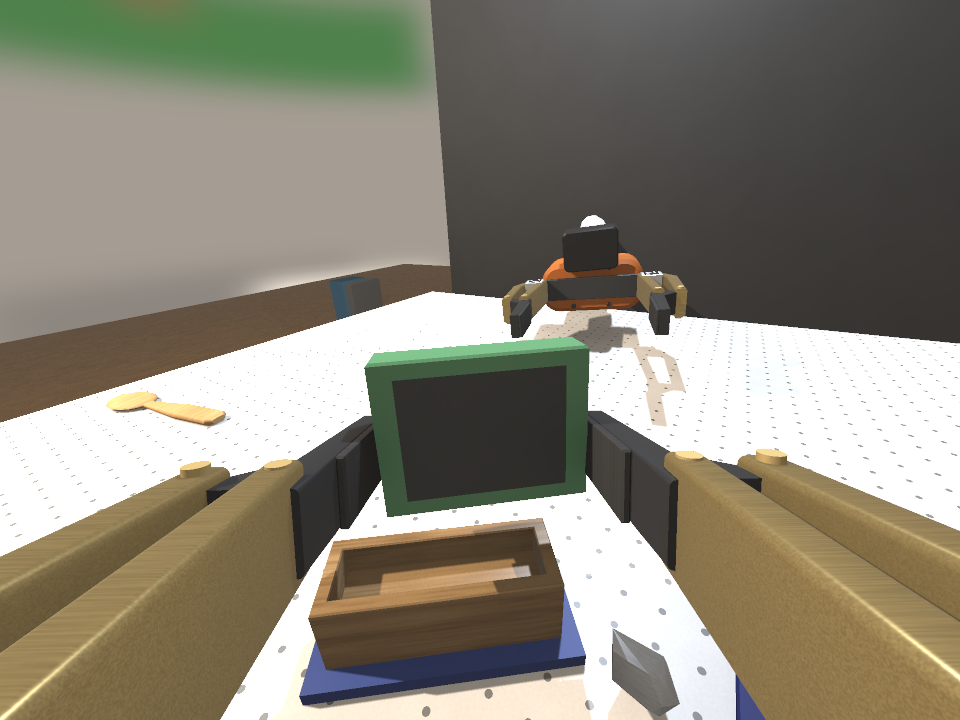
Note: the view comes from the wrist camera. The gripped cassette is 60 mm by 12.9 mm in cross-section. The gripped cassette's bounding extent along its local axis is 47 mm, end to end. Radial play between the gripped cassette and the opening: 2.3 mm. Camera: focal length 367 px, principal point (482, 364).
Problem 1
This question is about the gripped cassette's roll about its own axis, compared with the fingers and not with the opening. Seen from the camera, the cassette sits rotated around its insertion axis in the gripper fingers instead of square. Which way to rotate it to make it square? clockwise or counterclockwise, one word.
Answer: clockwise
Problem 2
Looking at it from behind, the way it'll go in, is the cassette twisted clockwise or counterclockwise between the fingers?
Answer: counterclockwise
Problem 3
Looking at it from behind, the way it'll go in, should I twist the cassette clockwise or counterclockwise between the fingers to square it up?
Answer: clockwise
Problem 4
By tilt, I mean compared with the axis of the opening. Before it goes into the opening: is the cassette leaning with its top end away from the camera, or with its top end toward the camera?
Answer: away
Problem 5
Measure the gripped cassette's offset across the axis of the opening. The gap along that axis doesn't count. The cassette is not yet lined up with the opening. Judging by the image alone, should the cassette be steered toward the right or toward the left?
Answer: Toward the left
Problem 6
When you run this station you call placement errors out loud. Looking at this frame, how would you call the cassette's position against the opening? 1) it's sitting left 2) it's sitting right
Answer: 2
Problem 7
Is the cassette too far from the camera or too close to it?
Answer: Too far from the camera, by 6 mm.
